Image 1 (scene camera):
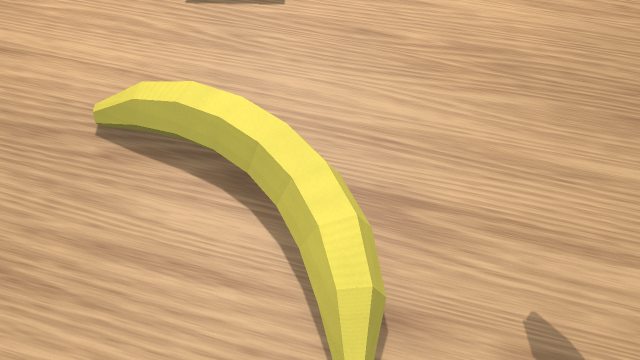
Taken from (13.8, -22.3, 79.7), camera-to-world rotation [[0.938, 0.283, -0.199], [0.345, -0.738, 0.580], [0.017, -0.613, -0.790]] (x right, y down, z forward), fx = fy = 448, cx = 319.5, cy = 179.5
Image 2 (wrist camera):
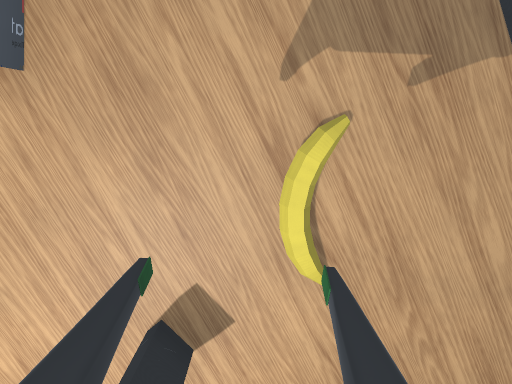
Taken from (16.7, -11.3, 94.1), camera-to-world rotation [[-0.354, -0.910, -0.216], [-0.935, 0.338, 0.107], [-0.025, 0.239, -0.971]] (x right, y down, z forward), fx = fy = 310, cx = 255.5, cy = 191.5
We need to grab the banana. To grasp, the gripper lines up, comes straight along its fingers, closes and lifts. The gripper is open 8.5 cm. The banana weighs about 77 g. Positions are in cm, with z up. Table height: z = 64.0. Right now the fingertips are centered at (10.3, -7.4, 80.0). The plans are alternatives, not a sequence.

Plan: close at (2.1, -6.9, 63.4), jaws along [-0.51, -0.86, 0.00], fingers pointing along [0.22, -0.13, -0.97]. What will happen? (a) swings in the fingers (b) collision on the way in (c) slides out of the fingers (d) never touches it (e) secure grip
b

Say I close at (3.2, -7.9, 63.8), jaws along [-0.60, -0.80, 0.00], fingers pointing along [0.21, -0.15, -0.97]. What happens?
A finger hits the banana on the way in.

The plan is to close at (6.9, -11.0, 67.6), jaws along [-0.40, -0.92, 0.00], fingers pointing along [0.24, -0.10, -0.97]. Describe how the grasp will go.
The fingers miss it, and close on air.

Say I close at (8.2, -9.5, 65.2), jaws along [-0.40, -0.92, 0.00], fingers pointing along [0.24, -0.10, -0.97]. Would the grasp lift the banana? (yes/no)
yes

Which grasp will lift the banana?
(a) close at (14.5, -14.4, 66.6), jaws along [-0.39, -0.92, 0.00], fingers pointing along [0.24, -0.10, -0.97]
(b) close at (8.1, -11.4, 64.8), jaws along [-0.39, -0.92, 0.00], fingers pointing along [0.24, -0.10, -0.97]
(b)

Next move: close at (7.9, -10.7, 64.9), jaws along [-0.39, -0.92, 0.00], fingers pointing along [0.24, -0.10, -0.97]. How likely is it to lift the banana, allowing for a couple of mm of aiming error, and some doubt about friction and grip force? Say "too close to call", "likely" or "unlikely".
likely
